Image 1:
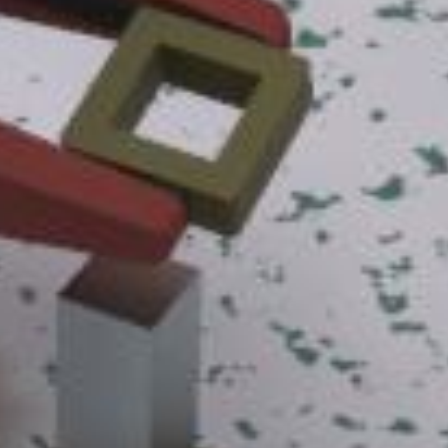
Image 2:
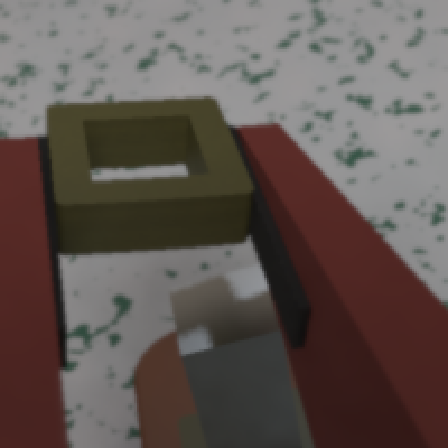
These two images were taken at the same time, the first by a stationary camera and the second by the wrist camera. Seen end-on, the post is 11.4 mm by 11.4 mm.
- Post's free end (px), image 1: (129, 282)
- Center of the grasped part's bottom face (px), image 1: (190, 142)
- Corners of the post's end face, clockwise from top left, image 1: (108, 236), (202, 269), (151, 330), (55, 296)
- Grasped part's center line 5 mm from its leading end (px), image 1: (187, 111)
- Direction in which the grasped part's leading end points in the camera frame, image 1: [0.05, 0.56, 0.83]
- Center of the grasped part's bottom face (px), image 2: (141, 197)
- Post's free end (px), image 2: (222, 308)
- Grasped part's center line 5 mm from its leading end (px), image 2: (142, 159)
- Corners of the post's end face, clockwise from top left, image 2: (168, 287), (261, 263), (281, 329), (180, 355)
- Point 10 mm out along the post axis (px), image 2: (208, 247)
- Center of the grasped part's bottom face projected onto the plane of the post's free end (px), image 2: (169, 298)
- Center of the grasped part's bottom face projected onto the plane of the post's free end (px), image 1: (186, 263)

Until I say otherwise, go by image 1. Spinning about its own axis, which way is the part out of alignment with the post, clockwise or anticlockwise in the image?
It's out anticlockwise.

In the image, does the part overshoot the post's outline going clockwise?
No.

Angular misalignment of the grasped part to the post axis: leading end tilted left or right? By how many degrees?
5 deg right

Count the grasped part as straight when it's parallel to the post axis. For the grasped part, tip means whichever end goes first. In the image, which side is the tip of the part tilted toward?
Right

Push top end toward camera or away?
away

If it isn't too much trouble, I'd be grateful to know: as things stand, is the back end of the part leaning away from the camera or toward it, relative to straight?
Toward

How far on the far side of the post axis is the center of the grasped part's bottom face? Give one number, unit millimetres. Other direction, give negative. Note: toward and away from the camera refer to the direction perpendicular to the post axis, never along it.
3.3

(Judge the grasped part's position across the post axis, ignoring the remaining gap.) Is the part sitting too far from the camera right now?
Yes
